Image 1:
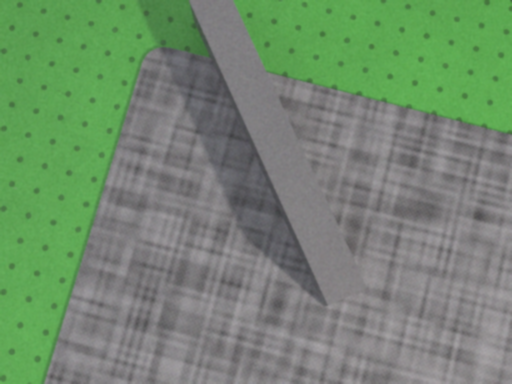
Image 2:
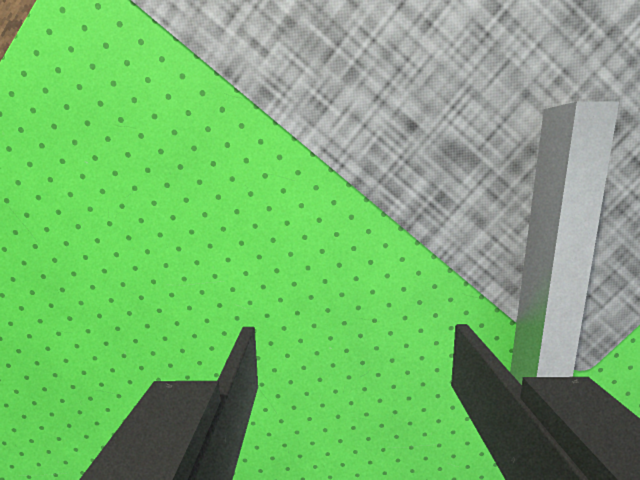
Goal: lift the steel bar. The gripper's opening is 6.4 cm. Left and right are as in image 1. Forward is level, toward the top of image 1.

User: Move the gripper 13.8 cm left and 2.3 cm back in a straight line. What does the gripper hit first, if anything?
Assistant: Nothing
